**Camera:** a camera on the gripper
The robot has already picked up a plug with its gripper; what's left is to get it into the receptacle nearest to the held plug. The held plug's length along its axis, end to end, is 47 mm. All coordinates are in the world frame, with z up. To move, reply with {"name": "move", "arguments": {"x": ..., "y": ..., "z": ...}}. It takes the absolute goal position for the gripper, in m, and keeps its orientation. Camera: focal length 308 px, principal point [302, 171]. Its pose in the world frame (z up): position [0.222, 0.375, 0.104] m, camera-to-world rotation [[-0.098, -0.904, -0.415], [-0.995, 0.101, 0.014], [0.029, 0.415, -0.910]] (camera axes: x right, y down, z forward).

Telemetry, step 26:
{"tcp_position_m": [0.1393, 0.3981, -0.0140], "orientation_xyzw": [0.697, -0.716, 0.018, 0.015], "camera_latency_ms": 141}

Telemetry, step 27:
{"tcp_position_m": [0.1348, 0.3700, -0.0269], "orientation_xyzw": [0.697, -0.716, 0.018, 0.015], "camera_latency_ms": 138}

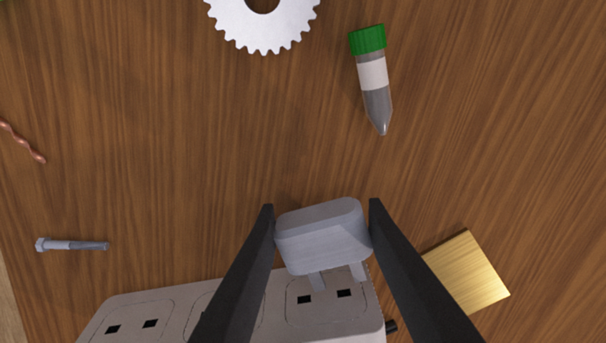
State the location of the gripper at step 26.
[0.1393, 0.3981, -0.0140]
